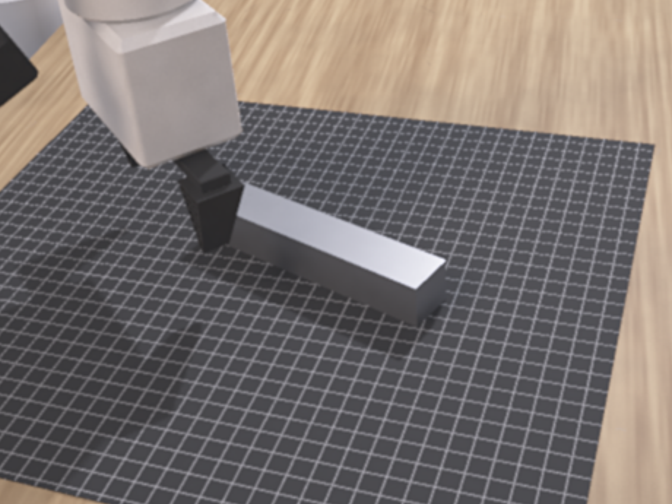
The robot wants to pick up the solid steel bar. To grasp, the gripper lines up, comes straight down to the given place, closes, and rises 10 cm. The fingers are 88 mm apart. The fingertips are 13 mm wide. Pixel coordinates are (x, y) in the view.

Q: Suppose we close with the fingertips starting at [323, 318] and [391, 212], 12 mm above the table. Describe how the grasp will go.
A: It swings in the fingers, since they grip too far from its center of mass.
